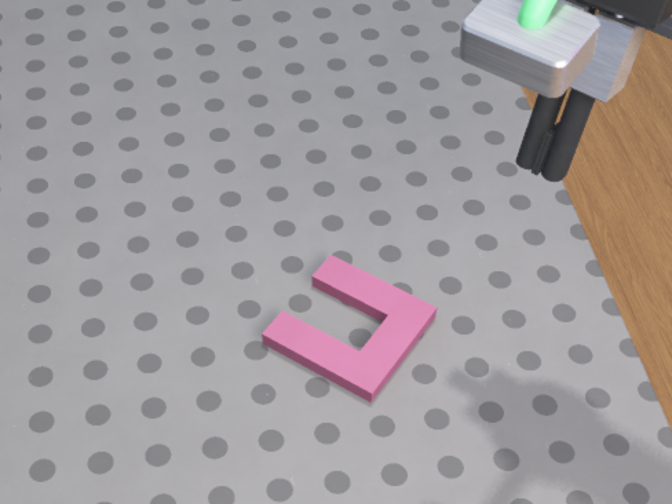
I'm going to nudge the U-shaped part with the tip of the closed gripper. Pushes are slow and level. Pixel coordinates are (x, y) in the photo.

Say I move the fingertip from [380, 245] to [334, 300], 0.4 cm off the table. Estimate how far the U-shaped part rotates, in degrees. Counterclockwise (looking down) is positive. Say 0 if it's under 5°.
18
